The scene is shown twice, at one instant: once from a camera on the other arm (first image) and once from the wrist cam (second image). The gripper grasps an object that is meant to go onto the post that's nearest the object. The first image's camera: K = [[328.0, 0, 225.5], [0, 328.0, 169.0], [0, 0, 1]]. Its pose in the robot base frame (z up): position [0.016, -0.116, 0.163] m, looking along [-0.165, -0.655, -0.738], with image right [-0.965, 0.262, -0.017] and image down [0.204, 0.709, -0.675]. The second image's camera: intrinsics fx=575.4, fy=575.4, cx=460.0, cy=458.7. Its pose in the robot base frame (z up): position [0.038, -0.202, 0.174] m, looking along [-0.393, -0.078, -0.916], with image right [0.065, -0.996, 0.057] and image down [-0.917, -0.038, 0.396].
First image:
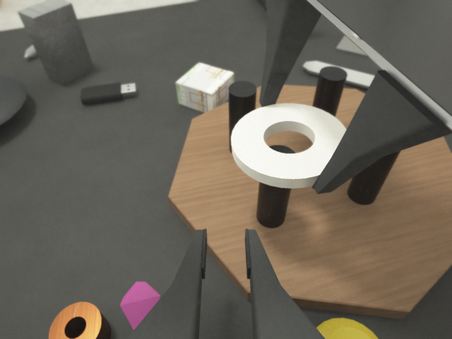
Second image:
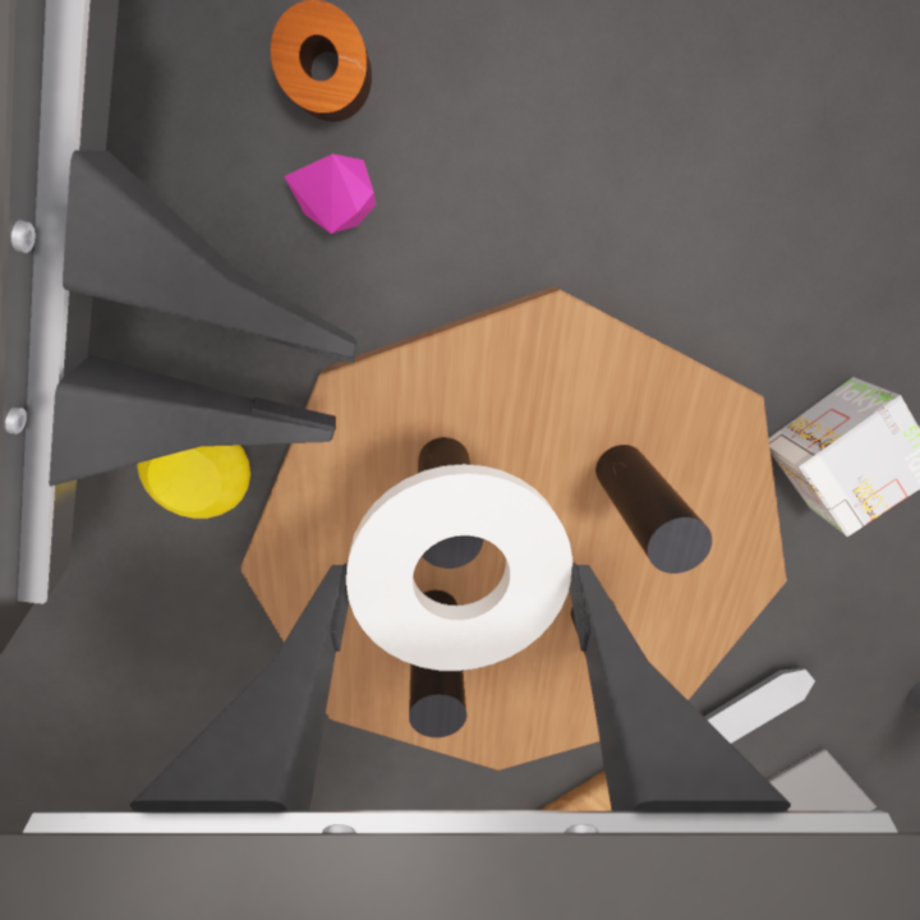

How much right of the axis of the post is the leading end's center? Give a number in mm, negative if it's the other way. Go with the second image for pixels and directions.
1.6

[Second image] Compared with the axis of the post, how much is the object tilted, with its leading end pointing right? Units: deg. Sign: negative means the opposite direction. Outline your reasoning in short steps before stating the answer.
Leading end at (459, 565)
10 mm back along its center line: (464, 589)
If it were straight, that would be at (461, 591)
The difference has a component of 2.8 px right
At about 4.58 px/mm, that's 2.8 / 4.58 = 0.6 mm
Its back end leans asin(0.6 / 10) = 3° that way, so its leading end points left
So: -3

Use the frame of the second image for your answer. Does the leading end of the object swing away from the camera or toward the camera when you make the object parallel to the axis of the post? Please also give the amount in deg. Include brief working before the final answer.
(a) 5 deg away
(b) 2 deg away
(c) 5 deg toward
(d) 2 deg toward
If it were straight, the object would be seen about 34° from end-on
It's seen about 32° from end-on
Its back end leans 34 - 32 = 2° toward the camera, so its leading end points away from the camera
So: d

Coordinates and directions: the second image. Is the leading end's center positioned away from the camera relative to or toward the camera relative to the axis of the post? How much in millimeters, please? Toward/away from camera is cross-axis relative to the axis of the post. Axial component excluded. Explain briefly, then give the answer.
The second image: leading end at (459, 565), post at (449, 540)
The first image: leading end at (288, 146), post at (279, 157)
Let g be the gap along the axis, d the offset away from the second image's camera, and s the offset to the right in the second image
s ≈ 1.6 mm
In the second image it looks 6.1 mm out along the axis: 0.52 g + 0.85 d - 0.01 s = 6.1
In the first image it looks 3.3 mm across the axis (right is positive): 0.82 d - 0.57 s = 3.3
Solving: g = 3.4 mm, d = 5.1 mm
So: Away, 5.1 mm

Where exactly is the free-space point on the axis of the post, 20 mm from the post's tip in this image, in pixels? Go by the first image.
(284, 122)

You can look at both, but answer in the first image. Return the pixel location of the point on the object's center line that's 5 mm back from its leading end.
(288, 137)

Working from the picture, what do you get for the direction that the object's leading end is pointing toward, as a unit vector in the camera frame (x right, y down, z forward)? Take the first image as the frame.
[0.08, 0.70, 0.71]

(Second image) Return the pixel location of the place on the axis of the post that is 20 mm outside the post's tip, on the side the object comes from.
(453, 591)

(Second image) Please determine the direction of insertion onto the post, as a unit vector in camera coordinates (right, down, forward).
[-0.06, -0.40, 0.92]

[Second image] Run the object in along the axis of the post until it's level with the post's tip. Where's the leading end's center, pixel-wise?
(458, 557)

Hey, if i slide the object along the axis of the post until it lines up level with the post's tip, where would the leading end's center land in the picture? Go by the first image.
(287, 151)

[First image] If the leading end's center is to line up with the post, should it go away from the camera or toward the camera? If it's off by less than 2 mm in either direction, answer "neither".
Toward

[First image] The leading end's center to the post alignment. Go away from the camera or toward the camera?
Toward
